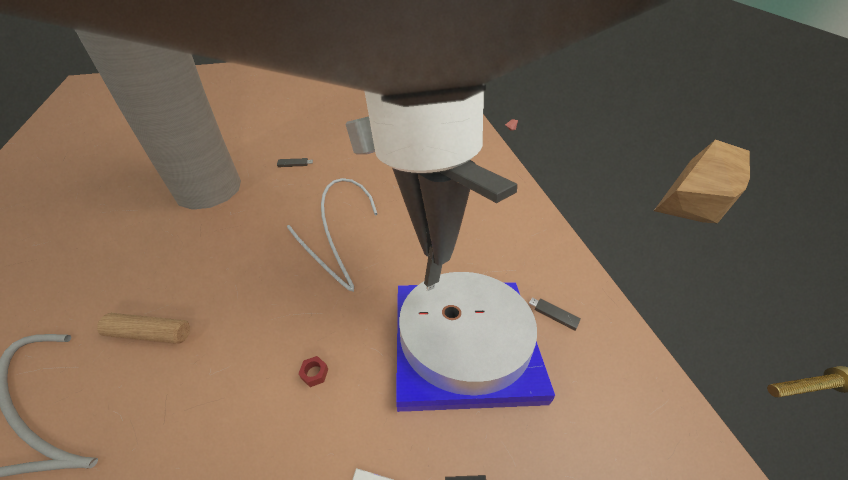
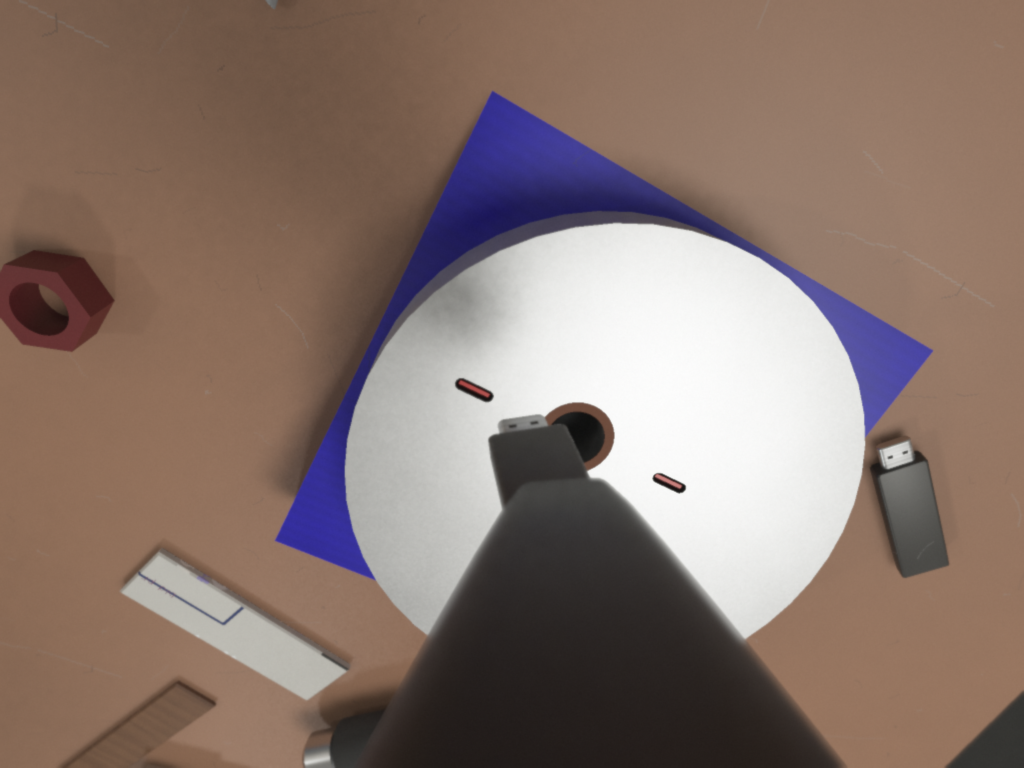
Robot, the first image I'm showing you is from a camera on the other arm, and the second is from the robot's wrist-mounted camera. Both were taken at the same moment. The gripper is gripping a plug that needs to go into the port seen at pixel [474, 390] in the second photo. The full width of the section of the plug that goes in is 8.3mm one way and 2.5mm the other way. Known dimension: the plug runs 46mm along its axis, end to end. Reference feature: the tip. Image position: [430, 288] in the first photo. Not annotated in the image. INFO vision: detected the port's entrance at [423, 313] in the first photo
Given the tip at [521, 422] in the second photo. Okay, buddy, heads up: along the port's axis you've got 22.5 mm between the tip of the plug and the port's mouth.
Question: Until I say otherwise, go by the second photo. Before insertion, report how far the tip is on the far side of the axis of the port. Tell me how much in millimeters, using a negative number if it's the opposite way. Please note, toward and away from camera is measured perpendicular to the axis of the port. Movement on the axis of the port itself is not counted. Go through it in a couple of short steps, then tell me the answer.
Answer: The second photo: tip at [521, 422], port at [474, 390]
The first photo: tip at [430, 288], port at [423, 313]
Let g be the gap along the axis, d the offset away from the second photo's camera, and s the offset to the right in the second photo
s ≈ 8.3 mm
In the second photo it looks 5.4 mm out along the axis: 0.37 g + 0.92 d - 0.08 s = 5.4
In the first photo it looks 19.7 mm out along the axis: 0.64 g - 0.63 d + 0.43 s = 19.7
Solving: g = 22.7 mm, d = -2.5 mm
Answer: -2.5
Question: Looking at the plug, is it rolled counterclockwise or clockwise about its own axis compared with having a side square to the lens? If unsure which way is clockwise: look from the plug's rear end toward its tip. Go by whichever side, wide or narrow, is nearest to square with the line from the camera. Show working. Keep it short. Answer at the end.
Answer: Across its tip, its midline runs from [497, 425] to [544, 418]
Square to the camera, that would run from [498, 430] to [543, 414]
So it's rolled about 12° clockwise
Answer: clockwise
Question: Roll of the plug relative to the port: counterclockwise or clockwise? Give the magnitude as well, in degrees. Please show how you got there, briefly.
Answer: Across its tip, its midline runs from [497, 425] to [544, 418]
Matched to the port, that would run from [500, 413] to [541, 430]
So it's rolled about 34° counterclockwise
Answer: counterclockwise, 34 degrees
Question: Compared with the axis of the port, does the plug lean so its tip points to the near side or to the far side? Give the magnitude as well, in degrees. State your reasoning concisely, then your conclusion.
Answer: Tip at [521, 422]
10 mm back along its center line: [531, 450]
If it were straight, that would be at [524, 448]
The difference has a component of 2.4 px to the far side
At about 5.66 px/mm, that's 2.4 / 5.66 = 0.4 mm
Its rear end leans asin(0.4 / 10) = 2° that way, so its tip points to the near side
Answer: near side, 2 degrees
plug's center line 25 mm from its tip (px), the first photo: [434, 266]
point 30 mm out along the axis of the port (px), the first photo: [423, 288]
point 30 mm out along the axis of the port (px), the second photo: [473, 459]
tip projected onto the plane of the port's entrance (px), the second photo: [514, 376]
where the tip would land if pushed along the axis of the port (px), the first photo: [429, 307]
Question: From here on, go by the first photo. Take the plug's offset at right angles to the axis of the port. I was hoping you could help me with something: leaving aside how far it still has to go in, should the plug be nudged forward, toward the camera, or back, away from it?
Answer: forward
